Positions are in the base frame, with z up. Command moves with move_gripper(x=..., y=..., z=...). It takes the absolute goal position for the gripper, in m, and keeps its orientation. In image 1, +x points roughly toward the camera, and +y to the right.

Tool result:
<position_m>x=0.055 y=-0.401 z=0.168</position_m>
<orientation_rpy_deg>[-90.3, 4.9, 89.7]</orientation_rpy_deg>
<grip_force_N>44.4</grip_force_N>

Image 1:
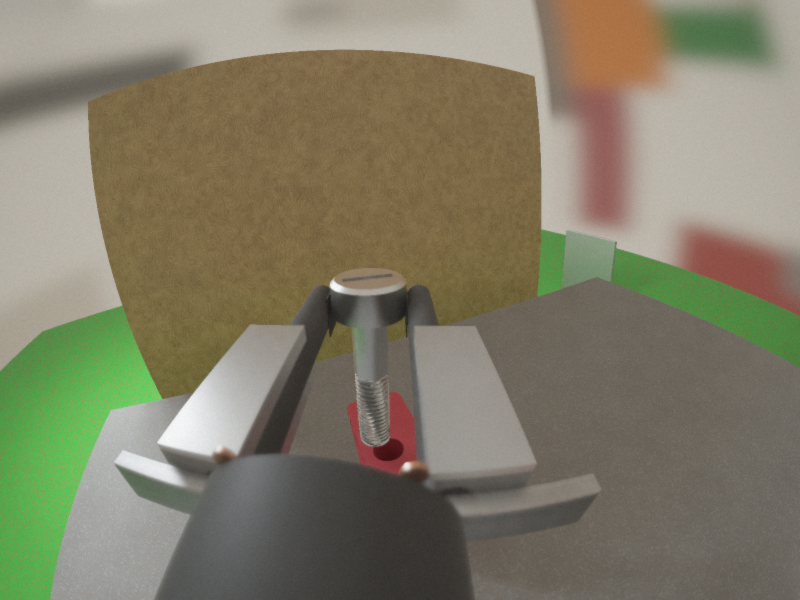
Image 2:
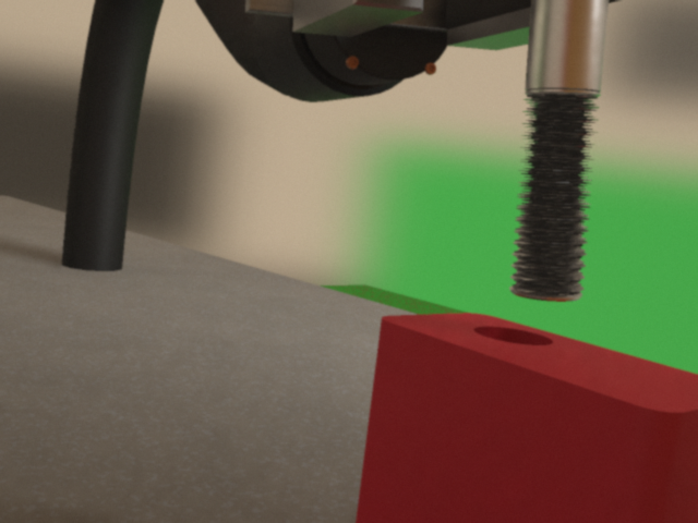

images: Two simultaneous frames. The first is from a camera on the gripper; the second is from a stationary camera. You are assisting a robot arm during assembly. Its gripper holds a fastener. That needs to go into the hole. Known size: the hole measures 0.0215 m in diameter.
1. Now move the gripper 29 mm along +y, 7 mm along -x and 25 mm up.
move_gripper(x=0.048, y=-0.372, z=0.193)
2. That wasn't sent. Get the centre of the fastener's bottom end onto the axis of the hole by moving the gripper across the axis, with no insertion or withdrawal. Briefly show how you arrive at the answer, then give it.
Now at x=0.055 y=-0.401 z=0.168
Move by x=0.001 y=0.008 z=0.000
x: 0.055 + 0.001 = 0.056
y: -0.401 + 0.008 = -0.393
z: 0.168 + 0.000 = 0.168
Final answer: move_gripper(x=0.056, y=-0.393, z=0.168)
